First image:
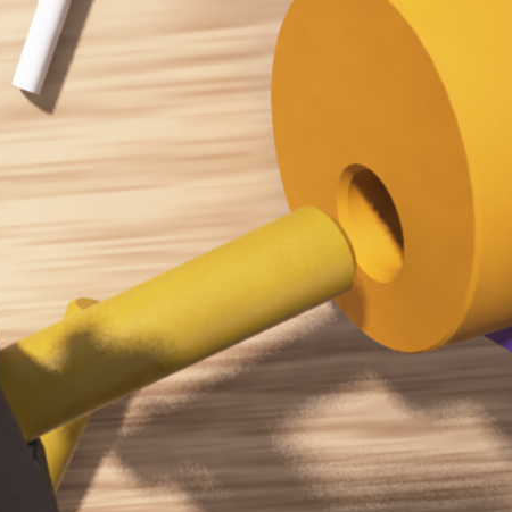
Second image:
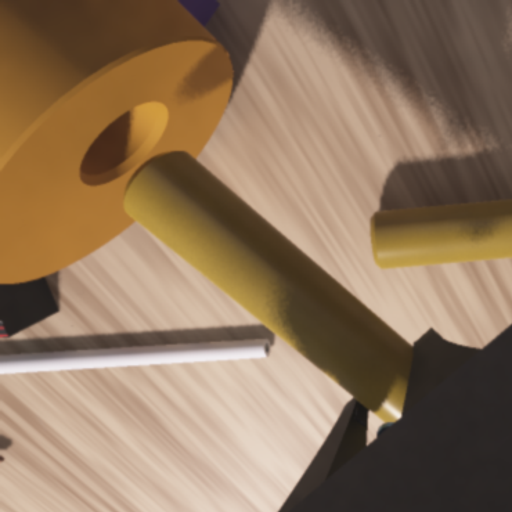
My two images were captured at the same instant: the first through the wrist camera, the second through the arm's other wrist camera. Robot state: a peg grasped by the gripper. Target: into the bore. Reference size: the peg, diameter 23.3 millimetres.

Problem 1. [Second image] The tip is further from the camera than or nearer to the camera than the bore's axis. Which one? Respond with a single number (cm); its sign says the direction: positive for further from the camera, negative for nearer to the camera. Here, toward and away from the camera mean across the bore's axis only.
-0.52
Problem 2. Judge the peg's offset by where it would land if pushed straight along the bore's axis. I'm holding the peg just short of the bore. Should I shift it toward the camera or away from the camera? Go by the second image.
I should shift it away from the camera.
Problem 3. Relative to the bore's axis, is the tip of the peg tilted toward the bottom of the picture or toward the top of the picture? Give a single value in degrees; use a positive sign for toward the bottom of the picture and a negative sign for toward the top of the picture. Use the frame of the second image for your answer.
0.1
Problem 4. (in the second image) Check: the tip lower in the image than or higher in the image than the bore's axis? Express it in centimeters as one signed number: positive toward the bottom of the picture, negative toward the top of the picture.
0.23
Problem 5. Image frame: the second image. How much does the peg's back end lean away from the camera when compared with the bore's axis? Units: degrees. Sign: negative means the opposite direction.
-8.9
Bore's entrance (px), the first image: [367, 224]
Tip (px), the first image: [329, 247]
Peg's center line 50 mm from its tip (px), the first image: [141, 335]
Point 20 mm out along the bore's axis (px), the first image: [287, 251]
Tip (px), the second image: [154, 179]
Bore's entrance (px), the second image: [126, 145]
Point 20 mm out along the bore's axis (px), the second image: [189, 198]
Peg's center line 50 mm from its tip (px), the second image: [299, 300]
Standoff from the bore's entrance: 1.20 cm
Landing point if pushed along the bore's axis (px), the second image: [113, 145]
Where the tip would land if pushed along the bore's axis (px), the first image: [380, 230]
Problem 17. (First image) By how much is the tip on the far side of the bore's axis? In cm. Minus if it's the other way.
-0.52
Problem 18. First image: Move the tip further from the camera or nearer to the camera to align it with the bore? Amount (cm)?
Further, 0.52 cm
